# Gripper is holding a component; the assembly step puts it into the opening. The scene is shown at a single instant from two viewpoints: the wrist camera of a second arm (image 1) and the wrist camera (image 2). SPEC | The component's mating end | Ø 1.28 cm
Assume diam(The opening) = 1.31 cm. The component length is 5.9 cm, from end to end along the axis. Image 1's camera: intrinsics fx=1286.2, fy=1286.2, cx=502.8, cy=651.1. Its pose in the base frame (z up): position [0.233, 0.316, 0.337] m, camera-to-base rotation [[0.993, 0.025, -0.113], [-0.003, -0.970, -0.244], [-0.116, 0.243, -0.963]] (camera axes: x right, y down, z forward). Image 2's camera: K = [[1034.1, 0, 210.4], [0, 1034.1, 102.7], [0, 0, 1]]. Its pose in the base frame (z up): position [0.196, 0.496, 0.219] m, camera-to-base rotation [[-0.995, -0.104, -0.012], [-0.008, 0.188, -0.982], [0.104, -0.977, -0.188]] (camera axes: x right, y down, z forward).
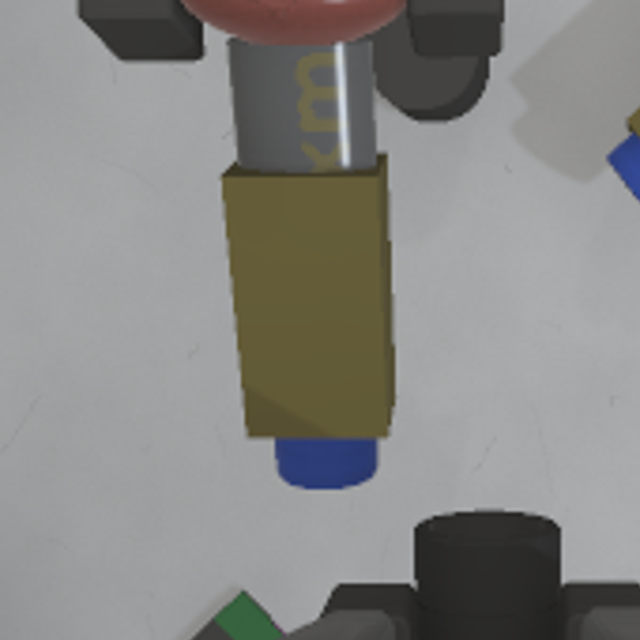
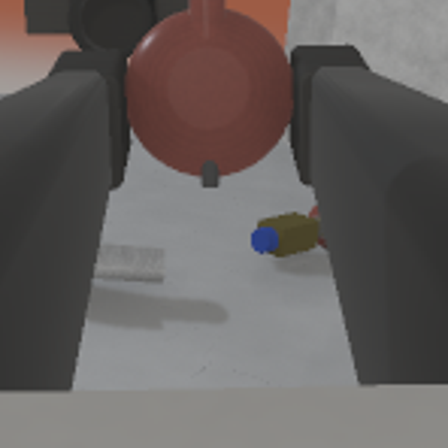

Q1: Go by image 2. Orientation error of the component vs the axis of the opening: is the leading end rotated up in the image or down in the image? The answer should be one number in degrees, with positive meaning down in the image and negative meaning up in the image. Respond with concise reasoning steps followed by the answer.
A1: Leading end at (215, 122)
50 mm back along its center line: (209, 95)
If it were straight, that would be at (215, 170)
The difference has a component of 73.8 px up in the image
At about 6.75 px/mm, that's 73.8 / 6.75 = 10.9 mm
Its rear end leans asin(10.9 / 50) = 13° that way, so its leading end points down in the image
Answer: +13
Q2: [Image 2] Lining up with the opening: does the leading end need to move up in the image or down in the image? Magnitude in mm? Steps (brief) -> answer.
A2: Leading end at (215, 122), opening at (110, 19)
Gap along the axis ≈ 2.7 mm
Pushed straight in, it lands at (215, 120)
Its miss has a component of 100.9 px down in the image
Scale that way ≈ 5.08 px/mm
Offset = 100.9 / 5.08 = 19.9 mm
Answer: Up, 19.9 mm
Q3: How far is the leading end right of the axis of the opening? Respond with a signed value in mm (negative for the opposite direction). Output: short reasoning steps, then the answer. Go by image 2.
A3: Leading end at (215, 122), opening at (110, 19)
Gap along the axis ≈ 2.7 mm
Pushed straight in, it lands at (215, 120)
Its miss has a component of 104.7 px right
Scale that way ≈ 5.1 px/mm
Offset = 104.7 / 5.1 = 20.5 mm
Answer: +20.5
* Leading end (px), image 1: (328, 470)
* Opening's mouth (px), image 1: (487, 525)
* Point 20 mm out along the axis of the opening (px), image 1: (485, 342)
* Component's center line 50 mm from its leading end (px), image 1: (299, 34)
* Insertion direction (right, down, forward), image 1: [0.01, 0.95, 0.31]
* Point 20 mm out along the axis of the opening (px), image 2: (98, 24)
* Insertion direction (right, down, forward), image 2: [0.01, -0.12, 0.99]
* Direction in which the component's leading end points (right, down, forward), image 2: [0.02, 0.10, 0.99]
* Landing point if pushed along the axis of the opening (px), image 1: (329, 491)
